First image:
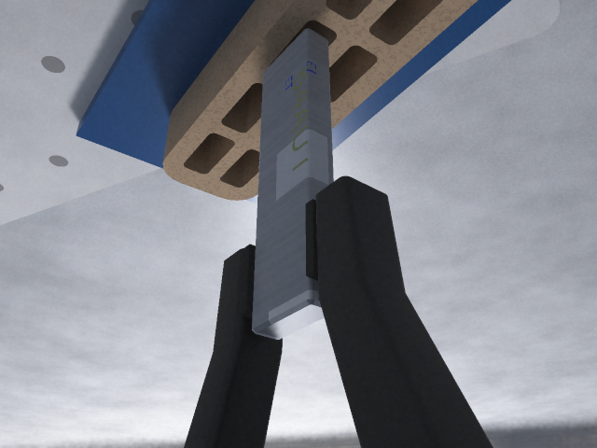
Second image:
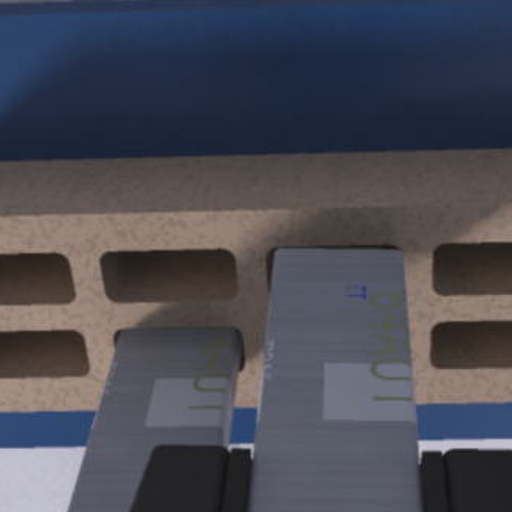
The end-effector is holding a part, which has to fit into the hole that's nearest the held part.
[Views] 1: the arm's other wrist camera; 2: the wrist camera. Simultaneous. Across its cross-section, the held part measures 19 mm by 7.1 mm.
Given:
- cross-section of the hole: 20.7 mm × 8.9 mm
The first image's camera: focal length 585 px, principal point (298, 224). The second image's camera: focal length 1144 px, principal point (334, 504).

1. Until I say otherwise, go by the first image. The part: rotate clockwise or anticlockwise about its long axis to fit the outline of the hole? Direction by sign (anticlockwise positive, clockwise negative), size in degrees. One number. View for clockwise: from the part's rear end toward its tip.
2
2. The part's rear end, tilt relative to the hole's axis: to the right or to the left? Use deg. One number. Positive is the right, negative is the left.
0
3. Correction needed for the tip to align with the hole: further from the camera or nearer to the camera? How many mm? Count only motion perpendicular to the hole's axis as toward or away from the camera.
further, 2.0 mm
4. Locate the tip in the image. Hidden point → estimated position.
(294, 56)
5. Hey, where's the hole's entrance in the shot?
(301, 53)
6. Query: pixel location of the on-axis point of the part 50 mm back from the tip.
(293, 227)
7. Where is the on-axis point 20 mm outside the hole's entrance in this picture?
(301, 111)
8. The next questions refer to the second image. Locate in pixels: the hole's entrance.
(334, 272)
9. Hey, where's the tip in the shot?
(338, 268)
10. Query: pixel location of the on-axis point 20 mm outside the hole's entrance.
(333, 341)
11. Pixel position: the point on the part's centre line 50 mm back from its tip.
(335, 474)
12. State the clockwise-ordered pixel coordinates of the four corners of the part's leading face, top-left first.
(279, 250), (398, 251), (396, 286), (280, 284)
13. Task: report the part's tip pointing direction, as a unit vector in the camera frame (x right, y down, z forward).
[0.01, -0.63, 0.77]
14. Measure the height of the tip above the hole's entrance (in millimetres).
3.4 mm
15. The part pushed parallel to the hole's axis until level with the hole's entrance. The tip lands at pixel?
(338, 257)
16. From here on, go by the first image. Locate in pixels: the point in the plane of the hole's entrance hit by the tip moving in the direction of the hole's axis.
(294, 46)
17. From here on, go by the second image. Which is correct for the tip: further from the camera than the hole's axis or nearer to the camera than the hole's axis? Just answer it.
nearer
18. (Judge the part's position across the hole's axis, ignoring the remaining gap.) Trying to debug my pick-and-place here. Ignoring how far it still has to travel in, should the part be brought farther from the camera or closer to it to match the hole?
Farther
